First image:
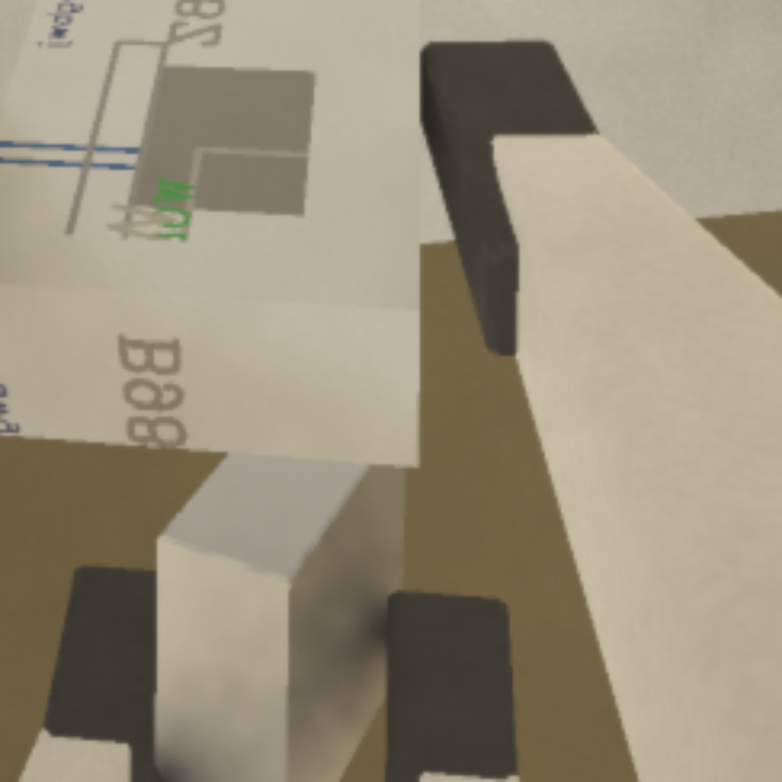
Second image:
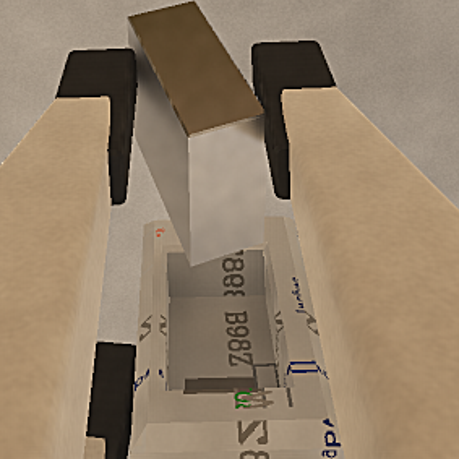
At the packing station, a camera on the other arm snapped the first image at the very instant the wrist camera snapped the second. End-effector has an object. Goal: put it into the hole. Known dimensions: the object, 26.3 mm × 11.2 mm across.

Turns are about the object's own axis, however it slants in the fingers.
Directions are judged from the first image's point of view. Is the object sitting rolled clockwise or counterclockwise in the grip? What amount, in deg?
clockwise, 19.4°
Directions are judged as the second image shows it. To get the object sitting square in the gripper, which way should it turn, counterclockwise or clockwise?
clockwise
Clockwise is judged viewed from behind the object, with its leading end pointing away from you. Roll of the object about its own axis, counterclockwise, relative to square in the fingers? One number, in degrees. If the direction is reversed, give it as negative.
19.4
